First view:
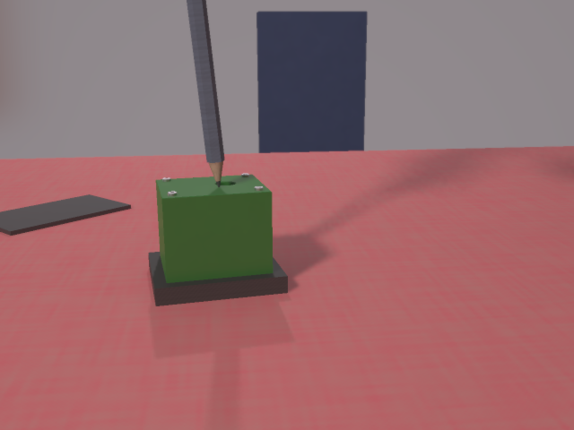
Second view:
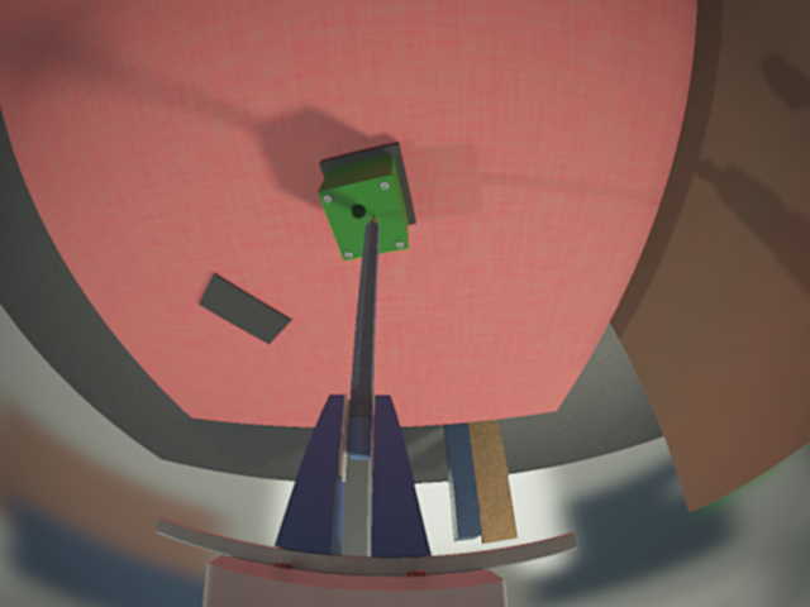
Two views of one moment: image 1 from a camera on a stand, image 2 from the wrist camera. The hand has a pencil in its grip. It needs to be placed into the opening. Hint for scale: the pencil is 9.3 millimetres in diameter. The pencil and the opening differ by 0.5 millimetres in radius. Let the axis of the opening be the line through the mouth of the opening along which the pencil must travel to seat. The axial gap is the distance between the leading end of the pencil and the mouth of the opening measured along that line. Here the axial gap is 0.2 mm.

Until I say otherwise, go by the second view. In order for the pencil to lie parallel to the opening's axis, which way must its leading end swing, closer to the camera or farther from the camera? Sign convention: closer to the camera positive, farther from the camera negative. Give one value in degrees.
-5
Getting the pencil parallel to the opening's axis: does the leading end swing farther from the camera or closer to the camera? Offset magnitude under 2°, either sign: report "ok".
farther
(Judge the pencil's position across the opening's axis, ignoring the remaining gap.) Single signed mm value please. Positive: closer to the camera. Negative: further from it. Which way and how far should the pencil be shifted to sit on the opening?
1
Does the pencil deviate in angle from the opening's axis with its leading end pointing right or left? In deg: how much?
1° left
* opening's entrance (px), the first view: [225, 183]
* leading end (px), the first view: [219, 187]
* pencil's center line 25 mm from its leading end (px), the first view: [213, 138]
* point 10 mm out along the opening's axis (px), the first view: [225, 164]
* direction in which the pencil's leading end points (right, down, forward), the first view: [0.09, 0.96, 0.26]
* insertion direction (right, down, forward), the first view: [0.01, 0.97, 0.25]
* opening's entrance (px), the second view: [358, 211]
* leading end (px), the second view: [373, 215]
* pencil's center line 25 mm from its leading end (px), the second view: [371, 238]
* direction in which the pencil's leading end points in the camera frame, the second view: [-0.03, -0.75, 0.67]
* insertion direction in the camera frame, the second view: [-0.03, -0.69, 0.73]
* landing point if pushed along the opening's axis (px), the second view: [373, 215]
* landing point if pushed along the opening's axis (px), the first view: [219, 187]
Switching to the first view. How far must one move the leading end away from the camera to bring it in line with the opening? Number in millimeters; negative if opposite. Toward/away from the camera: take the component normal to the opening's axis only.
+10
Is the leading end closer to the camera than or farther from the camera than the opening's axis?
closer
